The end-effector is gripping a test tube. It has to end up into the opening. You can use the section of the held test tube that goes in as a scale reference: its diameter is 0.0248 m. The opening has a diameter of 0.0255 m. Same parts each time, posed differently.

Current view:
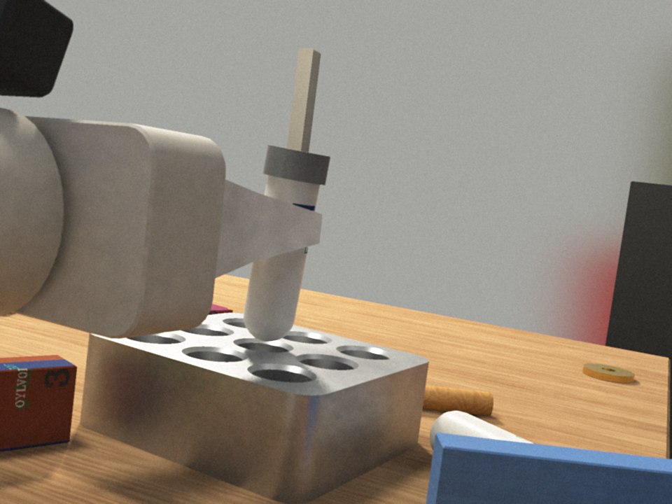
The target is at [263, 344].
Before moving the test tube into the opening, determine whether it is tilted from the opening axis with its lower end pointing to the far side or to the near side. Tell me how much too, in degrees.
far side, 2°

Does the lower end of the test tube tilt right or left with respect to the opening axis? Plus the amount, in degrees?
left, 3°
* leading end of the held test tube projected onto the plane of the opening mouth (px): [264, 346]

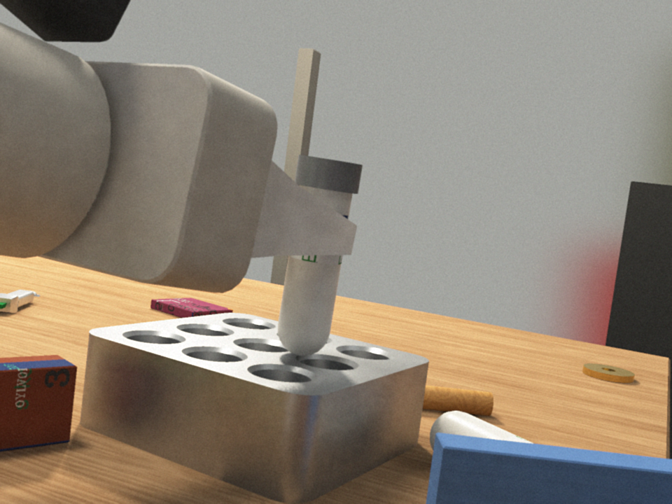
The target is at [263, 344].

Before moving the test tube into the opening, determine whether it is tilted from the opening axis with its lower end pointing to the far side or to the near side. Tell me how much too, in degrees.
far side, 1°

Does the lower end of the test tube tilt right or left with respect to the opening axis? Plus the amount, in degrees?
left, 2°
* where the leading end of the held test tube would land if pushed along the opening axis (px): [299, 354]

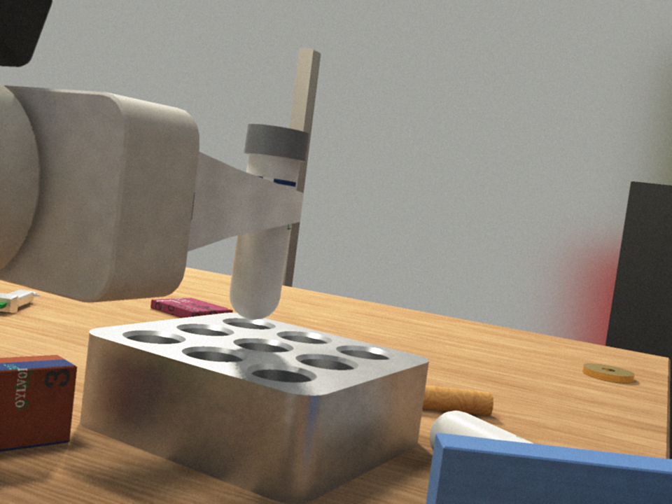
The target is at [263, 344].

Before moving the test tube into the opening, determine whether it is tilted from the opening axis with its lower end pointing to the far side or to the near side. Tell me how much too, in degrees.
near side, 2°

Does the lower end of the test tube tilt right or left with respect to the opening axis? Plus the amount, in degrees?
left, 1°
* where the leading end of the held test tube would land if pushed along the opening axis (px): [248, 343]

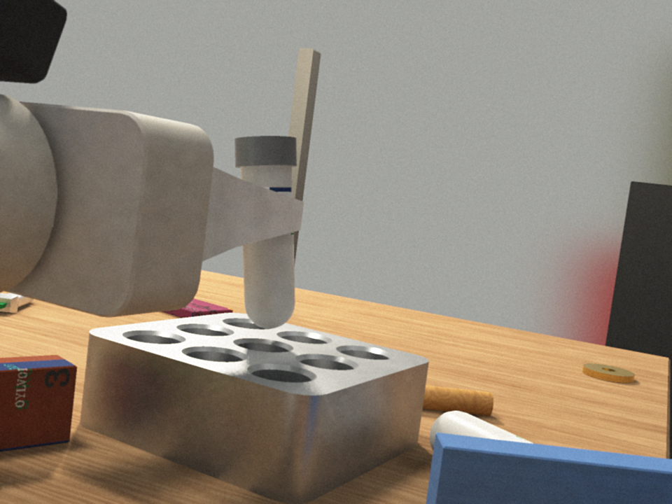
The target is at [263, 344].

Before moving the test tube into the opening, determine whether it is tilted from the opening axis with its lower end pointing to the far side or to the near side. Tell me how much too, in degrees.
near side, 2°

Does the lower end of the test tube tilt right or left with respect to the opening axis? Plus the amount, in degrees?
right, 8°
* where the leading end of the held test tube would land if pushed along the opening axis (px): [268, 343]

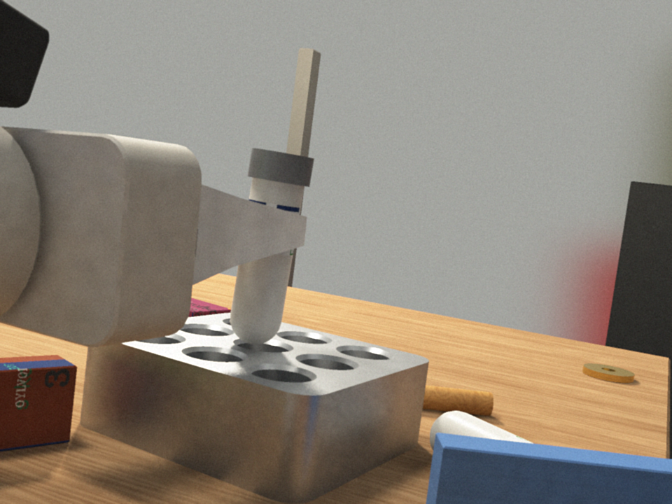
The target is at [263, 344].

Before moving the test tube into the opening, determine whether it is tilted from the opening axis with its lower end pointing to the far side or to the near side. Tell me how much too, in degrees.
0°

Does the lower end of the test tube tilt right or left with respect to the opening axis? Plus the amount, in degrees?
left, 2°
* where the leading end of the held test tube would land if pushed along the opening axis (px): [251, 344]
